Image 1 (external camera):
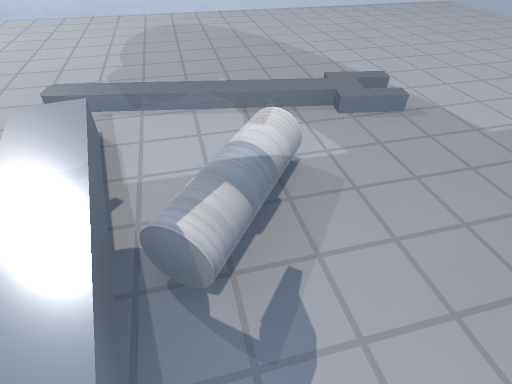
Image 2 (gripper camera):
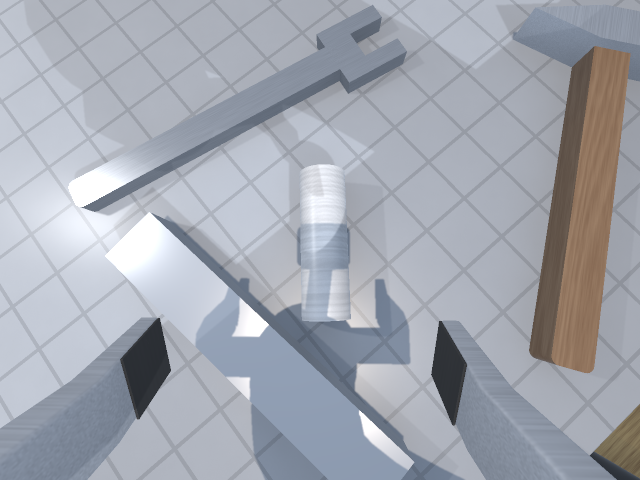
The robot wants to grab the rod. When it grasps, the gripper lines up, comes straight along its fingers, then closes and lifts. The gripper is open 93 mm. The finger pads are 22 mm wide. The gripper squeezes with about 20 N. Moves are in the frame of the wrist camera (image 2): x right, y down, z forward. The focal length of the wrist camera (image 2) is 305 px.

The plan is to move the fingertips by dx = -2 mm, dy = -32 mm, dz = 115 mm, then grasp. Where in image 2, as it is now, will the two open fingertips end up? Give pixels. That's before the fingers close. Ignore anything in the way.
(243, 246) and (372, 246)

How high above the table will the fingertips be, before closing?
23 mm

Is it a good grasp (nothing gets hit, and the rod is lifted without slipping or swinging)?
Yes.
